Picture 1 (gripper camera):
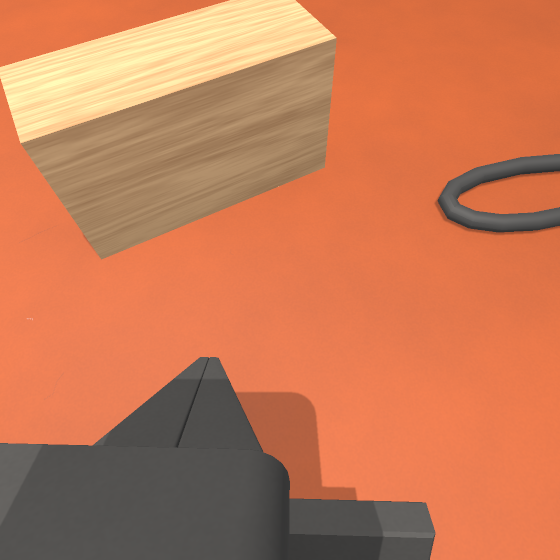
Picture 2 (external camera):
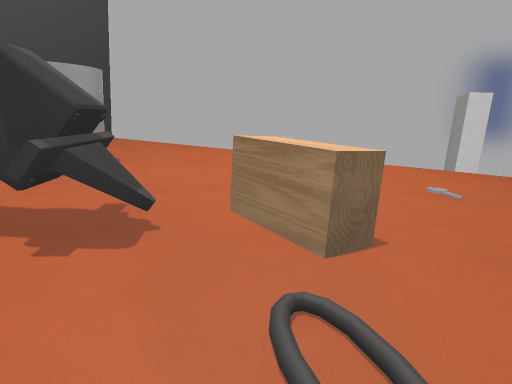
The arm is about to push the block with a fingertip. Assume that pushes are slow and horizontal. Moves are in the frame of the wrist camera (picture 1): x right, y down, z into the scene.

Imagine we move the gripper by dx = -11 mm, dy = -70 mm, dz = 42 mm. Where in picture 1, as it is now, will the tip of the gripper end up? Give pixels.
(199, 154)

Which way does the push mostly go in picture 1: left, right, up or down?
up

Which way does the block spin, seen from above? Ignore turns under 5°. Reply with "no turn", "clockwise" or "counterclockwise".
no turn

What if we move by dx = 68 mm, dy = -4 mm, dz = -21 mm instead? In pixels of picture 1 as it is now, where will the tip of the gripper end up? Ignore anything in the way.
(502, 368)
